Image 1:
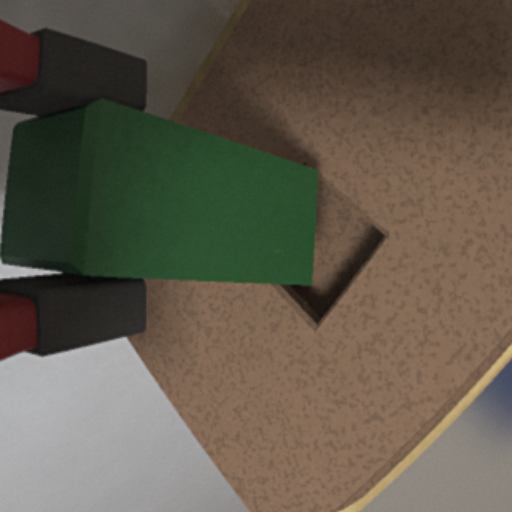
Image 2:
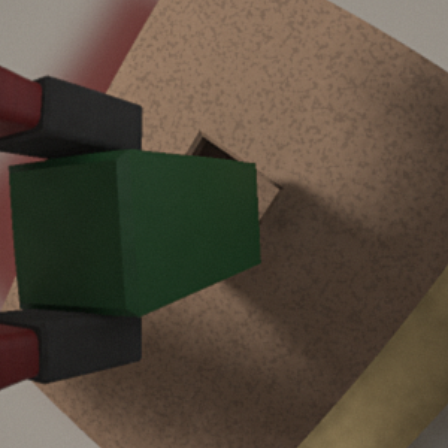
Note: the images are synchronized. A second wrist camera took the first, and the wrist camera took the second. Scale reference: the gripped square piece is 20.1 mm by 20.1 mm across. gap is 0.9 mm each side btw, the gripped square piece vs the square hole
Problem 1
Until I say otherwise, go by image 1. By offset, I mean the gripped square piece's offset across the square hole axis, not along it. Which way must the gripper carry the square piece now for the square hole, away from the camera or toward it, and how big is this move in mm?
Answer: Toward the camera, 3.8 mm.

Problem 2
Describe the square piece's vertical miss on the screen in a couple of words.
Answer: Too far up

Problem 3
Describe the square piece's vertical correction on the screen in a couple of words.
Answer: Move it down

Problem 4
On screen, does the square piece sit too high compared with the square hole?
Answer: Yes
